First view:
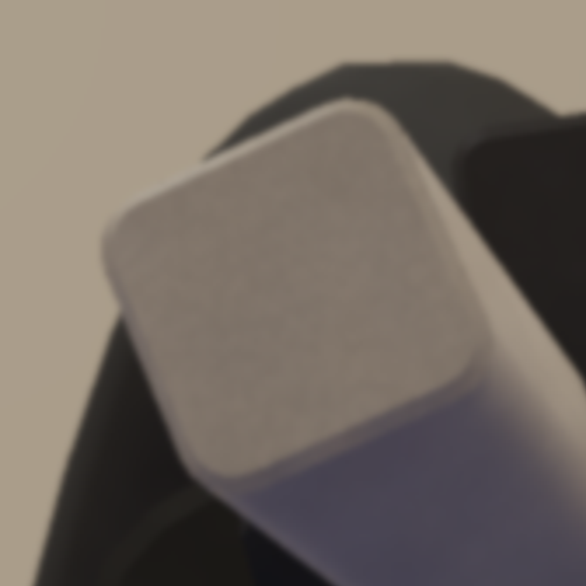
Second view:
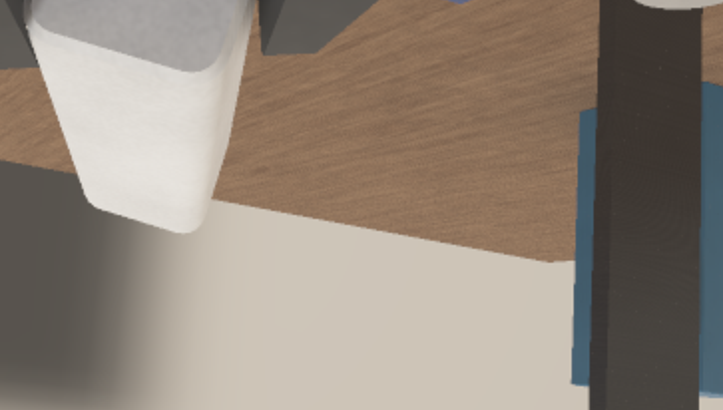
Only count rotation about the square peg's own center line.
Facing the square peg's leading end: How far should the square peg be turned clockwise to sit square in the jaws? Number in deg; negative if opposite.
20.5
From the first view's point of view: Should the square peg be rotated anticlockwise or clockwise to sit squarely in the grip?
Clockwise
